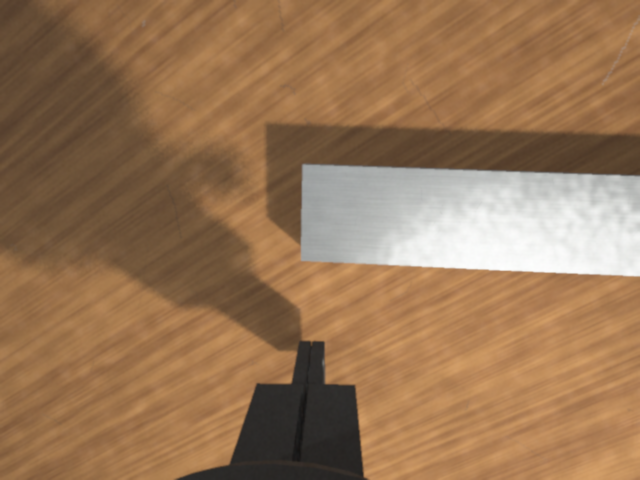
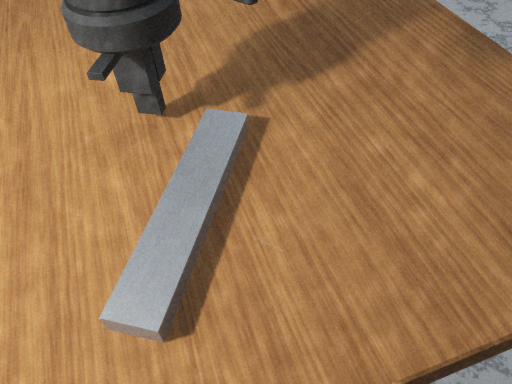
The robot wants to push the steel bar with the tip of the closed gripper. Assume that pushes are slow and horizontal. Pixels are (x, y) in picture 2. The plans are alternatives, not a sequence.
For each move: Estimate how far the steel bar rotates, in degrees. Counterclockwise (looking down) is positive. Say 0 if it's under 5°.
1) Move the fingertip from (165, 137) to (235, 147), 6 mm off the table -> -22
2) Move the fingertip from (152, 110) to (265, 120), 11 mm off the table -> -26
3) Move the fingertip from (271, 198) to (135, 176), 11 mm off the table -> 41
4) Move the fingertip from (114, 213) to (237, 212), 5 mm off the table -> 30
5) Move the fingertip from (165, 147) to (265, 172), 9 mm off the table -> -40
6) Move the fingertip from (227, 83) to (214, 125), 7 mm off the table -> 0
